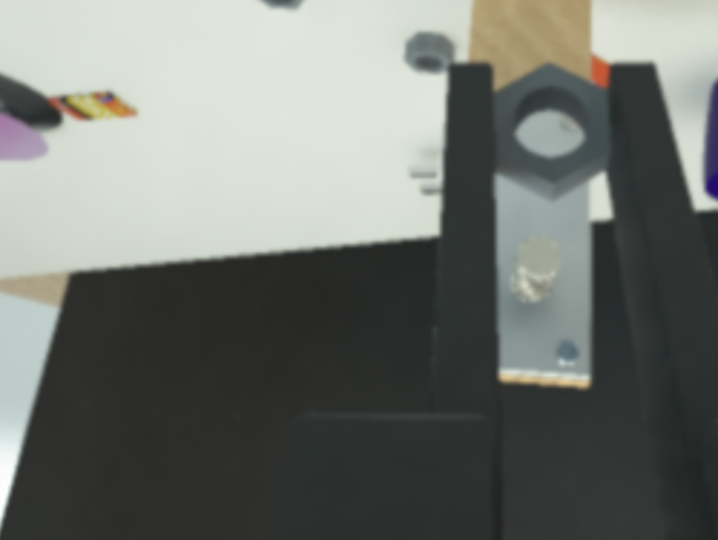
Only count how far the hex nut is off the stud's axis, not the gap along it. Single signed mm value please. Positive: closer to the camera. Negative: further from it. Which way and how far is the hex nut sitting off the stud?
2.4
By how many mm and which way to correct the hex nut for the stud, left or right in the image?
4.0 mm right
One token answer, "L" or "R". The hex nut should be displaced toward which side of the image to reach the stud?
R
